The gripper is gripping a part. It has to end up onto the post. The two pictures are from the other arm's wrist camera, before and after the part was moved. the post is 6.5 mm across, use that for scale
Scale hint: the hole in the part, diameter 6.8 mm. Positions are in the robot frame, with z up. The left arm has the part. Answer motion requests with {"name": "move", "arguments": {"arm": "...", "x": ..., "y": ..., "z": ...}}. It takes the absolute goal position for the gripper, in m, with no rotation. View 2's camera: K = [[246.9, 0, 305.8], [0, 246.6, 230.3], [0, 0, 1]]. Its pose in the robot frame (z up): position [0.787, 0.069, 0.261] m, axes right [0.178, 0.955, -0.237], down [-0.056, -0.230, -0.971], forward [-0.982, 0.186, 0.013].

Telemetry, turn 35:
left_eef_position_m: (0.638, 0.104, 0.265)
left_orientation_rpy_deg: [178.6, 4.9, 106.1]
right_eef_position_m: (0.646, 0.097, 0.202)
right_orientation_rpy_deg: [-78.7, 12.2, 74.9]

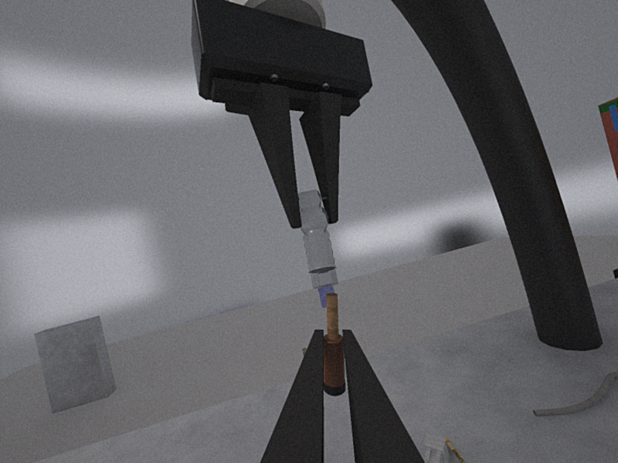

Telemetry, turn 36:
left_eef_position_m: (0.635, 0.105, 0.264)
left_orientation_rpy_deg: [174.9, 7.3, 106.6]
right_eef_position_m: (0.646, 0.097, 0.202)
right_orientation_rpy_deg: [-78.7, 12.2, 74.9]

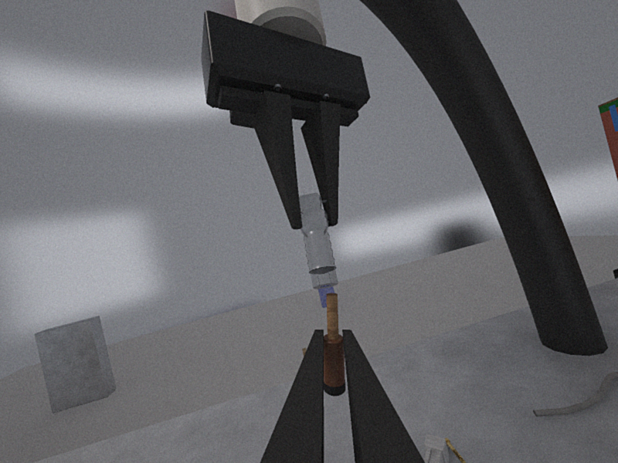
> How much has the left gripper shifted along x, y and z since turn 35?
(-0.003, 0.001, -0.001)
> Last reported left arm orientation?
[174.9, 7.3, 106.6]
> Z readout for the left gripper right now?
0.264
